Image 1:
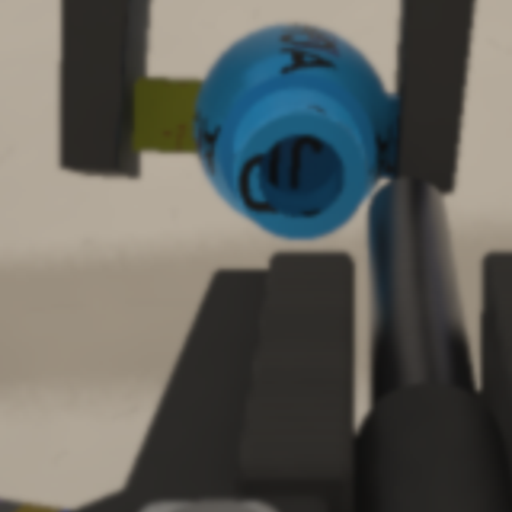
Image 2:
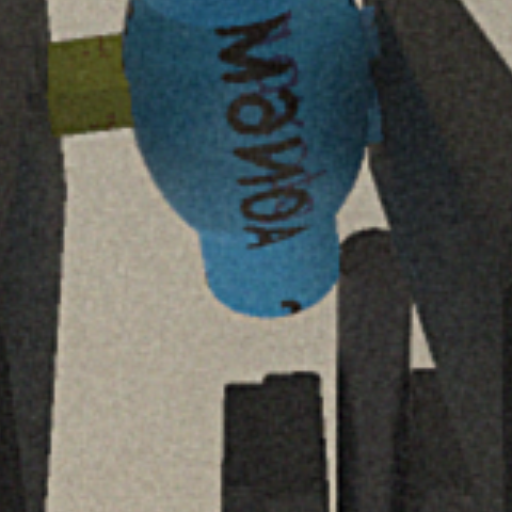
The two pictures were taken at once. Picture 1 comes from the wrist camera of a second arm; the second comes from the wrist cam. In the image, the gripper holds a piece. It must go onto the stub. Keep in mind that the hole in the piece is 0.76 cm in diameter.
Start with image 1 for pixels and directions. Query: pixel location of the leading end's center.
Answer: (301, 176)
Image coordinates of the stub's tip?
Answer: (407, 216)
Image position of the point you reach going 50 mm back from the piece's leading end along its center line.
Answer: (284, 73)
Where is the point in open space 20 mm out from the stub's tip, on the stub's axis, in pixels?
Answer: (401, 155)
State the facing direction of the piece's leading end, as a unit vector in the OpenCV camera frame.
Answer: [0.09, 0.25, -0.96]
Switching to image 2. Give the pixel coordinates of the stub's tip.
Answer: (375, 256)
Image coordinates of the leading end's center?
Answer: (273, 268)
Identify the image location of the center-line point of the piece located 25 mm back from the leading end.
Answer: (242, 46)
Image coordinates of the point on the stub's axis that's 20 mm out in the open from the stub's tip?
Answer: (379, 91)
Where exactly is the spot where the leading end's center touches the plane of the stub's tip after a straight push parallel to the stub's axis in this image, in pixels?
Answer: (273, 285)
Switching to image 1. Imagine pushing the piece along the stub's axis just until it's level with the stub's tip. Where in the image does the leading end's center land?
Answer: (300, 183)
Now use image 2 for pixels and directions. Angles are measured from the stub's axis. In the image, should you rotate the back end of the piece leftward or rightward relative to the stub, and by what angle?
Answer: Rightward, 4°
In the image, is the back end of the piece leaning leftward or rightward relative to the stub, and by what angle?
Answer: Leftward, 4°
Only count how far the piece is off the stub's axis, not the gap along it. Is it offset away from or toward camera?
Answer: Toward
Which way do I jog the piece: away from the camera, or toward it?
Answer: away
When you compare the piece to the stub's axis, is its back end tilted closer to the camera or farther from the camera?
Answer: Farther
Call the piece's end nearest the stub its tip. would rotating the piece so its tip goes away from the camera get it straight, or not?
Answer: yes
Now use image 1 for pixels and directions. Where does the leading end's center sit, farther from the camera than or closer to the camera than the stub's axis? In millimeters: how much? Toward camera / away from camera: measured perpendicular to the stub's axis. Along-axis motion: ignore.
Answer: Closer, 2.9 mm
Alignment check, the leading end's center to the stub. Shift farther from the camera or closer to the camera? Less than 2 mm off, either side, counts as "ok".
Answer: Farther
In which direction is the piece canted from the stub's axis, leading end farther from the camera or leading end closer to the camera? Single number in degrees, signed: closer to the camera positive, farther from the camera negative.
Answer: +2
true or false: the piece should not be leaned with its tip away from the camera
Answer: false
